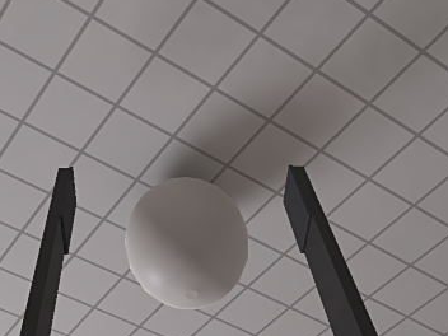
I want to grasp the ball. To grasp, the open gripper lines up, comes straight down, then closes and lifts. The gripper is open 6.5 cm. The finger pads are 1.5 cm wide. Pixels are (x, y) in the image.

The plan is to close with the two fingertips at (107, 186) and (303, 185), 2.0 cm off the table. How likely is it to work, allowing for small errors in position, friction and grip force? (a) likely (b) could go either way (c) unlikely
c
